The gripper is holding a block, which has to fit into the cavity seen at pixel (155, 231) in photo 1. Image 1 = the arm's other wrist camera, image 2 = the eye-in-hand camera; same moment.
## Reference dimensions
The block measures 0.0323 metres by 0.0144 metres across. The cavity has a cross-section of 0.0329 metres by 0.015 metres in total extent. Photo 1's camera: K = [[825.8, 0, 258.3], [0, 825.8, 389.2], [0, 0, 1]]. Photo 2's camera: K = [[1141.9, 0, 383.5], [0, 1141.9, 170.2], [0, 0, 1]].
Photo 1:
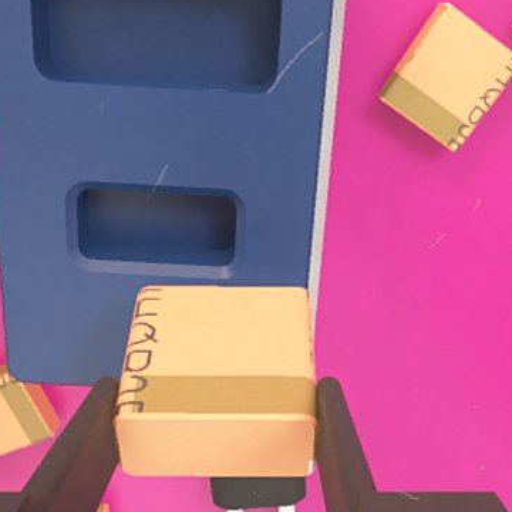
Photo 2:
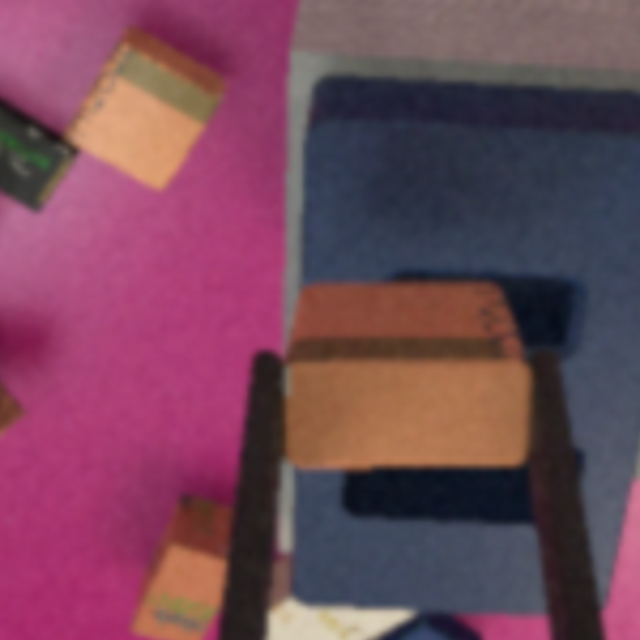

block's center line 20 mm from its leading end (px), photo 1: (220, 385)
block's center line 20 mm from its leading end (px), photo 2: (403, 373)
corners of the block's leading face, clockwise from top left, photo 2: (301, 287), (498, 286), (497, 365), (302, 366)
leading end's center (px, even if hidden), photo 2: (400, 326)
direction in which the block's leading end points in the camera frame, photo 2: [-0.01, -0.19, 0.98]
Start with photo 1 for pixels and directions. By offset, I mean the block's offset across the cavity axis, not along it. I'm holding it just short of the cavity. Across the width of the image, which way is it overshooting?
To the right.
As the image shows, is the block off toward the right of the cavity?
Yes
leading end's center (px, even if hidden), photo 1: (225, 315)
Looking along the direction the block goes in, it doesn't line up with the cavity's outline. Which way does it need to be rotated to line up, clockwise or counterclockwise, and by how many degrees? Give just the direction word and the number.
clockwise 3
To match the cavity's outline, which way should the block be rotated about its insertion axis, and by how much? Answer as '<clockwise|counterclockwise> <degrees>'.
clockwise 3
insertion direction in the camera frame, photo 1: [0.00, -0.44, 0.90]
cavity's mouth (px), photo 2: (481, 316)
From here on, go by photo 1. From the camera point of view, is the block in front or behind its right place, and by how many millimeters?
Behind, 7.0 mm
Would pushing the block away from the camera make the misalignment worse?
Yes
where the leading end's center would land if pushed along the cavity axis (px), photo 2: (398, 262)
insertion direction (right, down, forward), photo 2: [0.00, -0.46, 0.89]
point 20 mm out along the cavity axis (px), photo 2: (490, 386)
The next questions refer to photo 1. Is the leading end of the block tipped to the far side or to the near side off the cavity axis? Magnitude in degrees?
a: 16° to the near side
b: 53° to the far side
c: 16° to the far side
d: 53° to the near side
a
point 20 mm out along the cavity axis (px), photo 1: (143, 260)
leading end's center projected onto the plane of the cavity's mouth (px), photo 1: (228, 283)
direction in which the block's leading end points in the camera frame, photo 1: [0.01, -0.67, 0.74]
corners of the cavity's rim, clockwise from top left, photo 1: (73, 190), (237, 199), (233, 270), (76, 261)
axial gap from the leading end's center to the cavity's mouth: 19.1 mm
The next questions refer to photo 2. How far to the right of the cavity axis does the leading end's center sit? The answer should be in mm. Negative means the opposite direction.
-13.7
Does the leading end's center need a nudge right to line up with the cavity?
yes
